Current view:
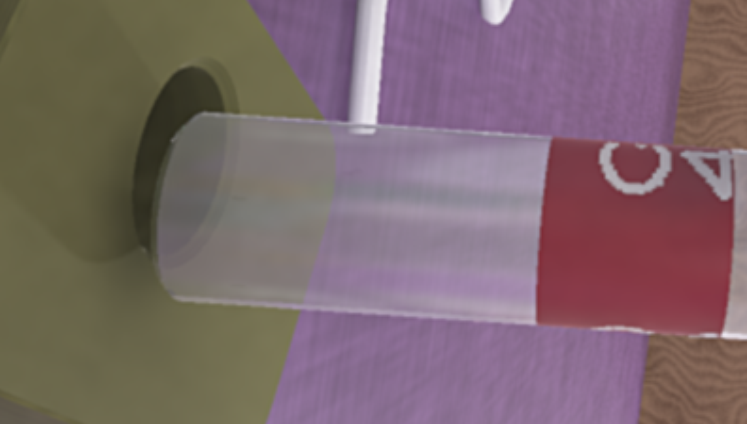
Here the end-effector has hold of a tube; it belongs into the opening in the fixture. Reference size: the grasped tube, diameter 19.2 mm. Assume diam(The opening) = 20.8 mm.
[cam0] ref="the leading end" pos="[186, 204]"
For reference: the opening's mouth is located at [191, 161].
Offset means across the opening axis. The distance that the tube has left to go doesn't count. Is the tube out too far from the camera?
No
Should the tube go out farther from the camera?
Yes
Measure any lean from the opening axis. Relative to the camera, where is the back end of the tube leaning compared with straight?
Away from the camera
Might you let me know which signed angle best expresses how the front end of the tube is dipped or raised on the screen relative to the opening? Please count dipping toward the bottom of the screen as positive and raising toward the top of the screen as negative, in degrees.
+4°
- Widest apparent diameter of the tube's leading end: 170 px
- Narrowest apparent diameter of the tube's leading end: 62 px
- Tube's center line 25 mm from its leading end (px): [429, 221]
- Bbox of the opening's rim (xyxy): [138, 67, 235, 257]
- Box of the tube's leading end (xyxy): [150, 121, 216, 290]
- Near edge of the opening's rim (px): [143, 153]
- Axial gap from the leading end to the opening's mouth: 4 mm
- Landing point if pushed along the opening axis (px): [152, 200]
